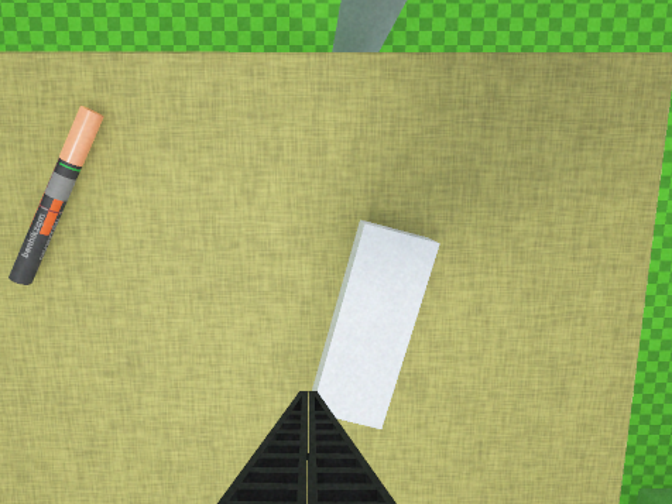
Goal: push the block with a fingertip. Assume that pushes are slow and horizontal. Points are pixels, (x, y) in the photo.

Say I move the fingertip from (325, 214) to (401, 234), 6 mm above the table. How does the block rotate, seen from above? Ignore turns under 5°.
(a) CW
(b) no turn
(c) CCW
a
